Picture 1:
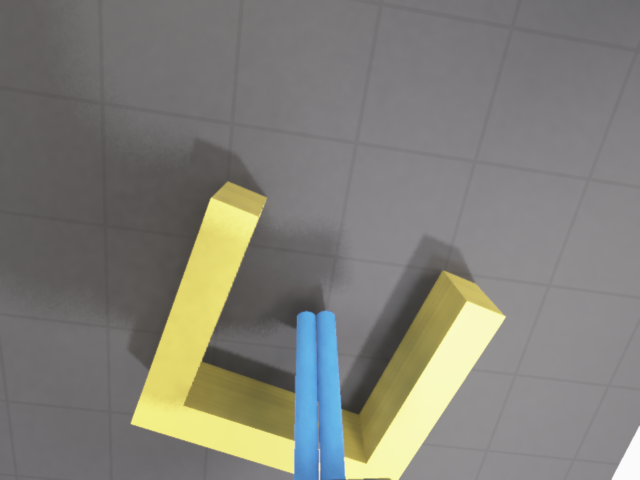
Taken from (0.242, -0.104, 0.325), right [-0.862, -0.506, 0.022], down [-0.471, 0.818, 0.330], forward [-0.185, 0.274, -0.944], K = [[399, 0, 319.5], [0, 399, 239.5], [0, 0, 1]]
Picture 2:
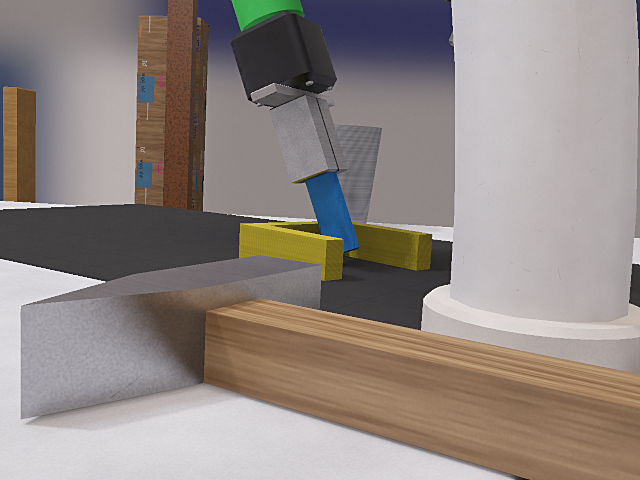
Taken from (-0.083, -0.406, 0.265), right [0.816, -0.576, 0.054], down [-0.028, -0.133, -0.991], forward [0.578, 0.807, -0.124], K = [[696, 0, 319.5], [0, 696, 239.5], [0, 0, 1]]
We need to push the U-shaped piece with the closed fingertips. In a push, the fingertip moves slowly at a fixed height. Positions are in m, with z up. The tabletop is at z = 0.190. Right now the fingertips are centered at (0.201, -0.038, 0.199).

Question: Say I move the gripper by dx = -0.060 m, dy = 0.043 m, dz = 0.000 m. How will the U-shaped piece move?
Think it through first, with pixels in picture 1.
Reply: The push goes from (316, 327) to (389, 466).
In picture 1, it goes mostly down.
The center of mass is at (299, 372). Projected to the push's height, it's at (299, 366).
The push's line passes right of the center of mass.
Pushing down, right of the center of mass, turns it clockwise.
Answer: It slides, and turns clockwise by about 10° (seen from above).

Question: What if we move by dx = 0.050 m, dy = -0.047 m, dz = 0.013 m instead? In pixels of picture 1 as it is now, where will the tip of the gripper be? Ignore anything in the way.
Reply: (247, 145)
